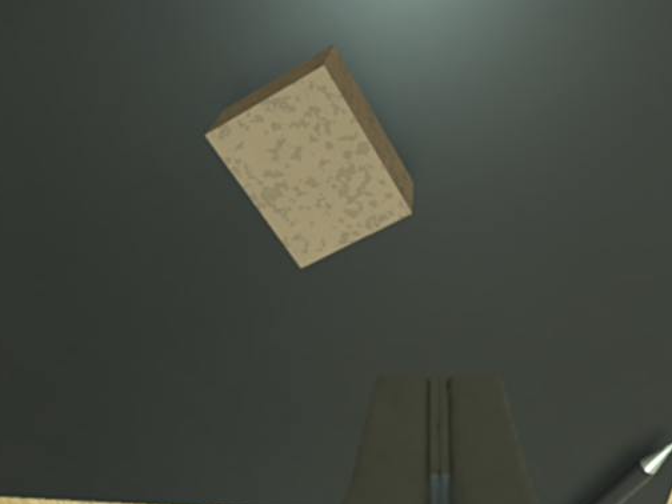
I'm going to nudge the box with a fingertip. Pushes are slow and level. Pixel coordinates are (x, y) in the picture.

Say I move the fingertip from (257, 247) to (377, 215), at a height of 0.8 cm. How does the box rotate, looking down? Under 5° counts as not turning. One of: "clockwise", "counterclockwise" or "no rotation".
counterclockwise
